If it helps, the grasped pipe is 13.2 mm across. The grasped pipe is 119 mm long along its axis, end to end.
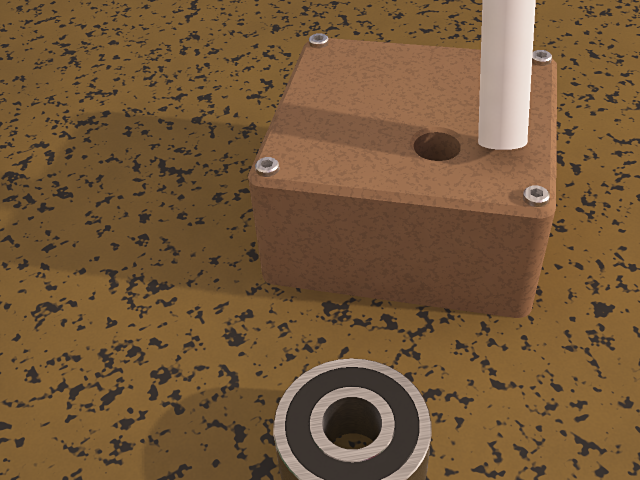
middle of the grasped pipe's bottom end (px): [502, 142]
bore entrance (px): [437, 143]
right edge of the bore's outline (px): [460, 145]
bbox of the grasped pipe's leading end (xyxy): [478, 135, 527, 149]
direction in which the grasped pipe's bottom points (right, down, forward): [0.06, 0.91, 0.42]
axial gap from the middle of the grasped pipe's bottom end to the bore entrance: 3.9 mm
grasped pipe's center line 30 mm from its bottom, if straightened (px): [517, 46]
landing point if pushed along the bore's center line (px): [500, 153]
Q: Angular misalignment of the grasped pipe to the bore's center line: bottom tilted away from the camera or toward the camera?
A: toward
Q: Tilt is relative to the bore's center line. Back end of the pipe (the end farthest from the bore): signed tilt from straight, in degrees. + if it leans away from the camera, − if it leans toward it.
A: 20.4°
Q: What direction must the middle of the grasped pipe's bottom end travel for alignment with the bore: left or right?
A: left
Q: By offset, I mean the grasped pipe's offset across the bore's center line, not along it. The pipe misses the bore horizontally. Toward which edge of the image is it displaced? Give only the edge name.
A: right
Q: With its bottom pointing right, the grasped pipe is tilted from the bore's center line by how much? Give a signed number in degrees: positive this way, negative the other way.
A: 5.1
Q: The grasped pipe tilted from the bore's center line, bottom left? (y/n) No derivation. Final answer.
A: no
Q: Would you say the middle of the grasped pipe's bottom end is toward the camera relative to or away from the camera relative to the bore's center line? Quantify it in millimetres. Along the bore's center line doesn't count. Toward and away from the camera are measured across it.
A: toward, 1.8 mm
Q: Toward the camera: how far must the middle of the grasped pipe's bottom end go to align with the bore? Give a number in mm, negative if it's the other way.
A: -1.8
